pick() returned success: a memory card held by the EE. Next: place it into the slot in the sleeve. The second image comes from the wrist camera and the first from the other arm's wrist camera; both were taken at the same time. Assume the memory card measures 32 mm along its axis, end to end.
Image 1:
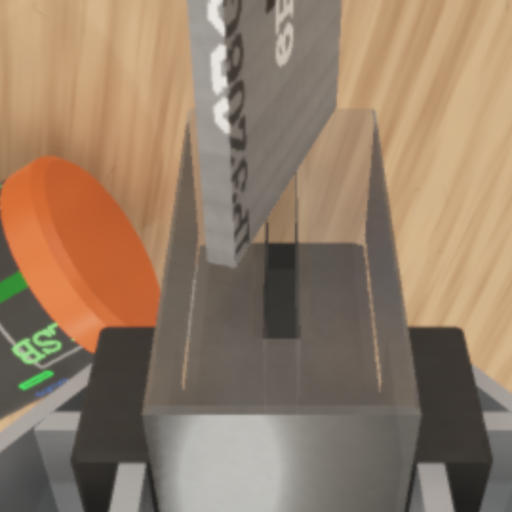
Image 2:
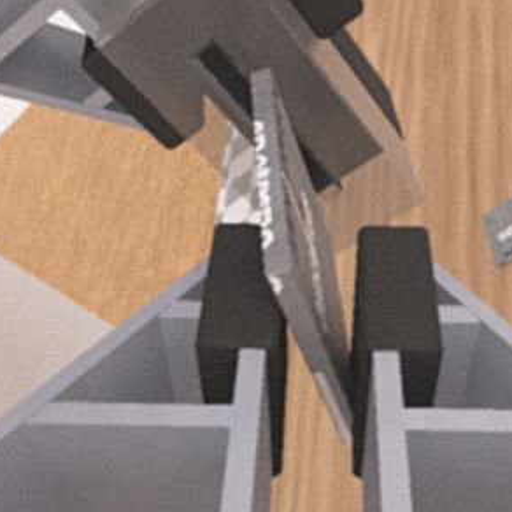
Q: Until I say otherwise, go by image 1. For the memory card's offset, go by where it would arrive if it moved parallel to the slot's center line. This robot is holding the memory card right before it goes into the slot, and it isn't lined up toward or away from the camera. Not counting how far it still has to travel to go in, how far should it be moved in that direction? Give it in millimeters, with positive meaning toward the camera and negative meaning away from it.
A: +2.9 mm
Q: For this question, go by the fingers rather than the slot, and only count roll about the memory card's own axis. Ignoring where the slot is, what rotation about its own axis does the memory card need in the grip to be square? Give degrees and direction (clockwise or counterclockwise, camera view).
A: 17° clockwise
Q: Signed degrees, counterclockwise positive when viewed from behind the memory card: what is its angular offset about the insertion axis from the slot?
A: -19
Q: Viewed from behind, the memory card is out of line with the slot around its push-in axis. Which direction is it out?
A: Clockwise
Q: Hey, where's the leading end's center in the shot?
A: (279, 178)
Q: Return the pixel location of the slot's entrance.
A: (281, 228)
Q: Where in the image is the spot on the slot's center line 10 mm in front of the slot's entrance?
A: (281, 101)
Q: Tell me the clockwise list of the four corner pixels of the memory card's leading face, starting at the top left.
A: (313, 105), (336, 109), (235, 270), (207, 264)
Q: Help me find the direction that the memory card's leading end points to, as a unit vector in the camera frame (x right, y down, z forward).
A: [0.00, 0.66, 0.75]
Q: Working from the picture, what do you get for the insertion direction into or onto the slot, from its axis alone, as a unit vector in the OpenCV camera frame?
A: [0.00, 0.66, 0.75]
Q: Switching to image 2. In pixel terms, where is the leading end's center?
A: (294, 162)
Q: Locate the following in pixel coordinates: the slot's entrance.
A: (276, 134)
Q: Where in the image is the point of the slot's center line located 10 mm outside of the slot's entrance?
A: (281, 184)
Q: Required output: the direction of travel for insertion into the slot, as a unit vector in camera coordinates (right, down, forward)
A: [-0.10, -0.72, 0.68]
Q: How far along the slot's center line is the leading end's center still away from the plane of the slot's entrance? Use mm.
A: 2.5 mm
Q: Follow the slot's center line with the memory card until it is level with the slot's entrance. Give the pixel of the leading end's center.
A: (292, 150)
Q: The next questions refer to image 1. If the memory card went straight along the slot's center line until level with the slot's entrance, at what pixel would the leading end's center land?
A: (279, 206)
